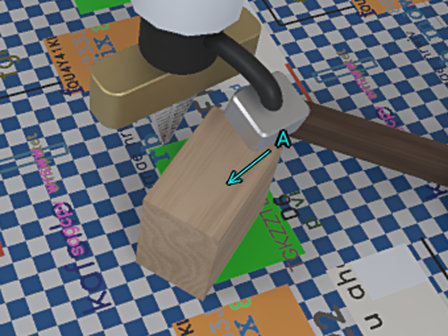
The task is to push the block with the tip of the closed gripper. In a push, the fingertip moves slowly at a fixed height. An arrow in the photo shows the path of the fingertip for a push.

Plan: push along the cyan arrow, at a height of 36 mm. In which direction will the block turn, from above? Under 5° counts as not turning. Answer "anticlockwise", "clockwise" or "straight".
straight
